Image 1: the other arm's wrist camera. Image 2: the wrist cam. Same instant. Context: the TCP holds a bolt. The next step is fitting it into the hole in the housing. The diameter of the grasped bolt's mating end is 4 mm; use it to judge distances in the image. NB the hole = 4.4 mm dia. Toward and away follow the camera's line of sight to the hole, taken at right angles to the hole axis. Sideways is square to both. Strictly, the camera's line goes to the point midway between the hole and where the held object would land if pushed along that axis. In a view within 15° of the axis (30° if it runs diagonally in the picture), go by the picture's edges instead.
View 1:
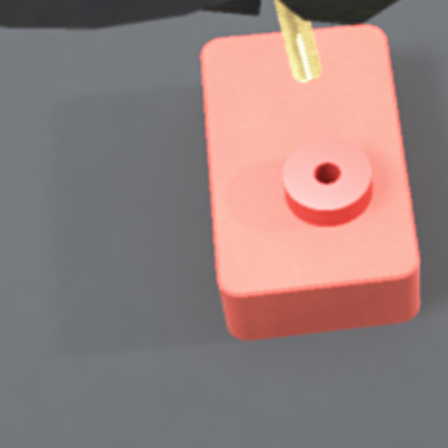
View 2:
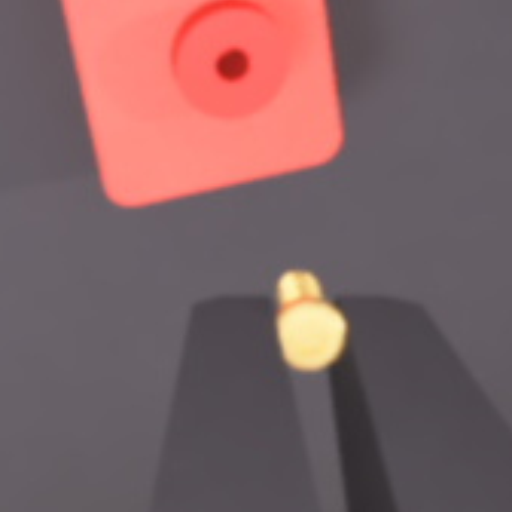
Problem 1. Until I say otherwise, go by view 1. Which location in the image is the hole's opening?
(327, 173)

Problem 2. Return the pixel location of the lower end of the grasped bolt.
(307, 73)

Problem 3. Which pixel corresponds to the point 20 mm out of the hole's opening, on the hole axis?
(319, 95)

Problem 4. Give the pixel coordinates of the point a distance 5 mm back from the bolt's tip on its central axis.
(300, 44)

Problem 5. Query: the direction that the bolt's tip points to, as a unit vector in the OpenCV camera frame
[0.09, 0.73, 0.68]

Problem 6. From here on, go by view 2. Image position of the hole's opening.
(232, 64)

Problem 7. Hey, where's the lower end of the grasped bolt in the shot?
(298, 290)

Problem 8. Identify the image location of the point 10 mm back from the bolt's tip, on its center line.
(304, 314)

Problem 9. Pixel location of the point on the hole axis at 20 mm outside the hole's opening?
(262, 120)

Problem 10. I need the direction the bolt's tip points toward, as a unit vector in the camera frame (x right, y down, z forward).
[0.17, -0.24, 0.96]

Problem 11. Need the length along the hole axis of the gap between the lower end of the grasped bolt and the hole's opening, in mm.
39.0

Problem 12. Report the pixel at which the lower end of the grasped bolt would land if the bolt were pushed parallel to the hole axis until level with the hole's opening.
(235, 150)

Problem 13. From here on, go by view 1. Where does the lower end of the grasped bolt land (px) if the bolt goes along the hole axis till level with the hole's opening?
(324, 232)

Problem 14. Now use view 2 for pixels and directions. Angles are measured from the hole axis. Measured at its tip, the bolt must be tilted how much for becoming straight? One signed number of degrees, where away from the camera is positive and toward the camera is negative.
-16°

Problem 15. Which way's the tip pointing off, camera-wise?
Away from the camera.

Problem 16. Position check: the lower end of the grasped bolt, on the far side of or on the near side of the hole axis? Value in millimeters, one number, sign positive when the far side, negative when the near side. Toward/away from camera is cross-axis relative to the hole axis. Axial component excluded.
10.3

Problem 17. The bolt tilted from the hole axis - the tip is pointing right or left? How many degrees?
2° right

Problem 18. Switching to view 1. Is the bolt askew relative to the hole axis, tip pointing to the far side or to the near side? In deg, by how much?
15° to the near side
